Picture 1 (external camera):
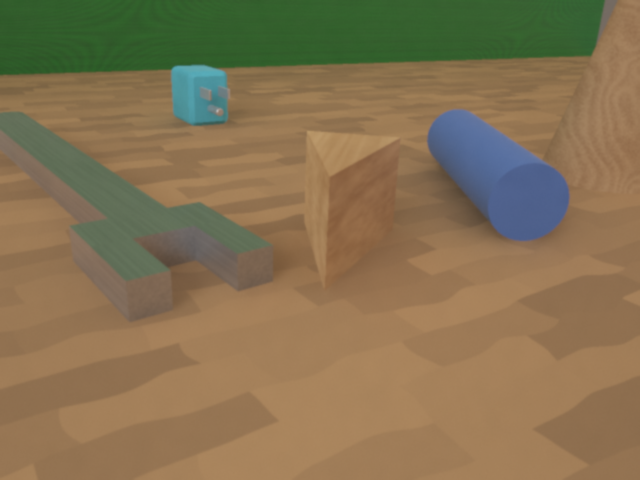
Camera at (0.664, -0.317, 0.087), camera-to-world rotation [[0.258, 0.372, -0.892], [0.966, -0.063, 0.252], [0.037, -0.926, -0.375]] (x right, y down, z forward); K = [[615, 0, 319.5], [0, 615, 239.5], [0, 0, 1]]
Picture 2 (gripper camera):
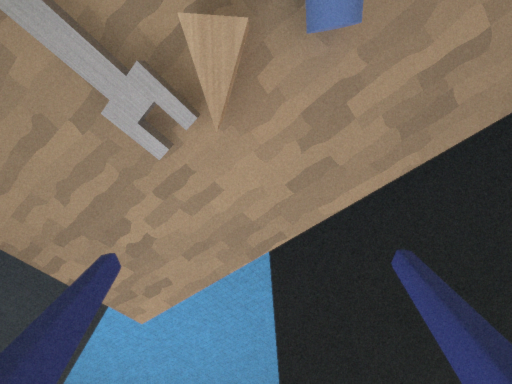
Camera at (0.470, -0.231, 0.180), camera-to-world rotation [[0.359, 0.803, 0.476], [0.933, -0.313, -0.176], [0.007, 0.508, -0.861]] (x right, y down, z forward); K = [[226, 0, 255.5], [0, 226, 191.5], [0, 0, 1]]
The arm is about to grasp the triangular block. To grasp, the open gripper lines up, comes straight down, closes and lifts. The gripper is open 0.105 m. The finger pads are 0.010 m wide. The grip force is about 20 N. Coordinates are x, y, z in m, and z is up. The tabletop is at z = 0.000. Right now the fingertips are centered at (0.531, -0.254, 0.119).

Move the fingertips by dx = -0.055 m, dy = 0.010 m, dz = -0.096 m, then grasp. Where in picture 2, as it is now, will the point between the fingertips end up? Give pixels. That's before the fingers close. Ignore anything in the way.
(237, 79)

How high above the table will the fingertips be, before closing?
0.023 m

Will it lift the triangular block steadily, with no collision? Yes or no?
Yes
